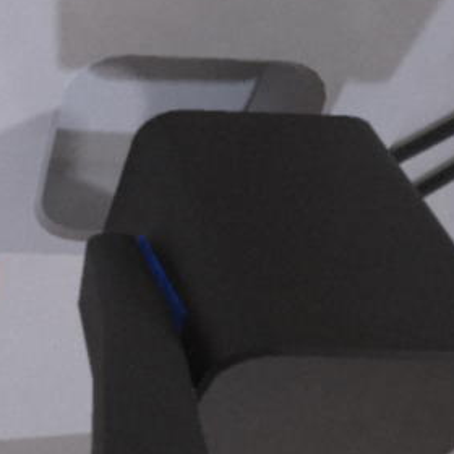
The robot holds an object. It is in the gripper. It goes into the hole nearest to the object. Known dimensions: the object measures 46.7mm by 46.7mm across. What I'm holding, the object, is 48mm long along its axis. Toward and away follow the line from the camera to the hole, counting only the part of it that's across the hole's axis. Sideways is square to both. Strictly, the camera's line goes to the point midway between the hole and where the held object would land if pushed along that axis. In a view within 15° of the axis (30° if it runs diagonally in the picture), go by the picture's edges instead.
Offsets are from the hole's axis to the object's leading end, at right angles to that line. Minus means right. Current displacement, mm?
-8.0 mm

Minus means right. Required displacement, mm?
8.0 mm

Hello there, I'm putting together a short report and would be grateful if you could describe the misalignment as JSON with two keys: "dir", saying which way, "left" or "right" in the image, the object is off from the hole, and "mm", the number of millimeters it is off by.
{"dir": "right", "mm": 8.0}

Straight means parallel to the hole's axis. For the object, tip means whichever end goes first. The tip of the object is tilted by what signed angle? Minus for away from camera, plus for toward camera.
+2°

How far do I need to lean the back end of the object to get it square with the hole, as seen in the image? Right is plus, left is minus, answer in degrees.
2°

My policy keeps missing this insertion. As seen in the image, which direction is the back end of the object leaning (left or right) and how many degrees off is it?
Left, 2 degrees
